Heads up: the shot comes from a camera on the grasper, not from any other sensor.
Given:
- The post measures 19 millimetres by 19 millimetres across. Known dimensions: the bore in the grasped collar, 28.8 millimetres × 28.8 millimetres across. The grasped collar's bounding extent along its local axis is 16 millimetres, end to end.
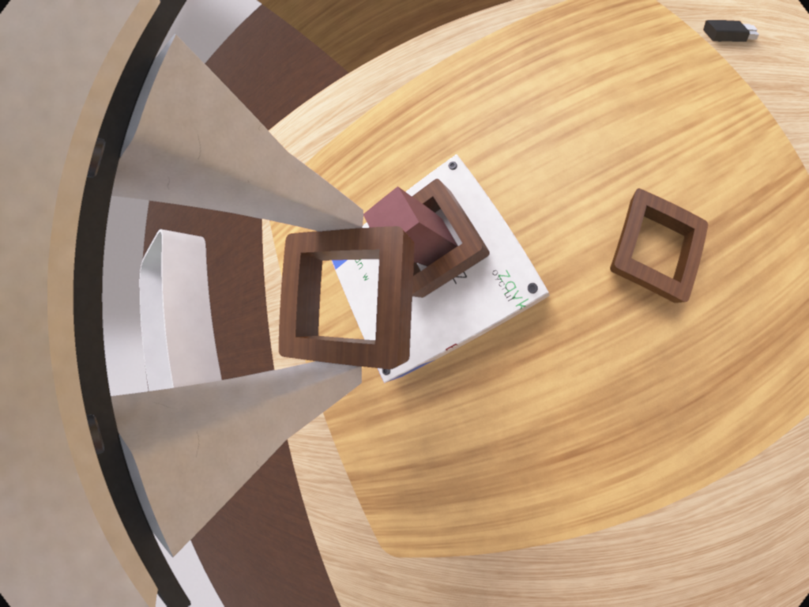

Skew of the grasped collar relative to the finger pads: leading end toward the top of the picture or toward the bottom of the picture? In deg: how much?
Down, 4°
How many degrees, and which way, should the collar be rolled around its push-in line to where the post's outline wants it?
31° counterclockwise.
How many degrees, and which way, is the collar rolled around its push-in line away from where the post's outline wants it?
31° clockwise.
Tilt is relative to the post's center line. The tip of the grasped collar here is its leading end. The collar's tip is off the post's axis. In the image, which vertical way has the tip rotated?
Down
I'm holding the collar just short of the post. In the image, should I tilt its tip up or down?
Up
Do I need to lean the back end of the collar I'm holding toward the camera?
No.
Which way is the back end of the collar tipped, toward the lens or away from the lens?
Toward the lens
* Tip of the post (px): [389, 217]
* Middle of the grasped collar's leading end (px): [354, 298]
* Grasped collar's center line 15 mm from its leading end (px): [335, 295]
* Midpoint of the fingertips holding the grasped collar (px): [343, 296]
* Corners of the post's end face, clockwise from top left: [362, 214], [397, 186], [418, 222], [380, 250]
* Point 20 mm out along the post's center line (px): [358, 202]
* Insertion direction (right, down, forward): [0.48, 0.04, 0.88]
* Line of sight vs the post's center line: 36°
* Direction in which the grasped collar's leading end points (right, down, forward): [0.25, 0.06, 0.97]
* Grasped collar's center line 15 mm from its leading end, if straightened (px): [326, 296]
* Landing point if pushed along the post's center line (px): [369, 300]
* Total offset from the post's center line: 33.2 mm
